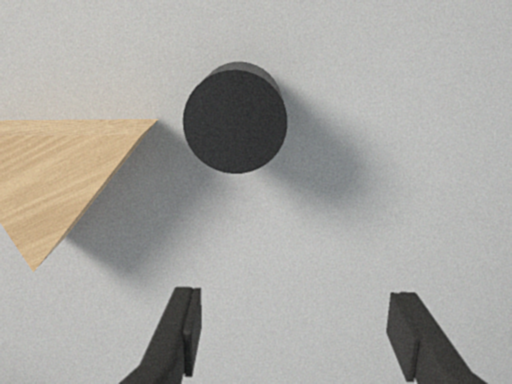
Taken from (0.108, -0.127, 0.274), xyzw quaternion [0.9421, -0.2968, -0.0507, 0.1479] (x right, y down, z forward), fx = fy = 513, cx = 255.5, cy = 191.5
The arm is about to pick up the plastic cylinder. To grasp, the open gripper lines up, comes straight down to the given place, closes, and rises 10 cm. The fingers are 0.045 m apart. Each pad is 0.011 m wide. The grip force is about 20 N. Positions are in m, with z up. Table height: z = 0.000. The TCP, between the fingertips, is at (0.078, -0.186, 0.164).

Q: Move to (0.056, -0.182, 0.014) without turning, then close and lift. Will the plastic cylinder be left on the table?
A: Yes.

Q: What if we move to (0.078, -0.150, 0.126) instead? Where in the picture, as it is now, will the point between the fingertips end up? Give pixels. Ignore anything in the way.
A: (219, 155)

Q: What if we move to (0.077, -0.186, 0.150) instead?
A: (289, 283)

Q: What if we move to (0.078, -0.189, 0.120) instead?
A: (292, 246)

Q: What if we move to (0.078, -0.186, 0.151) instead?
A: (291, 283)
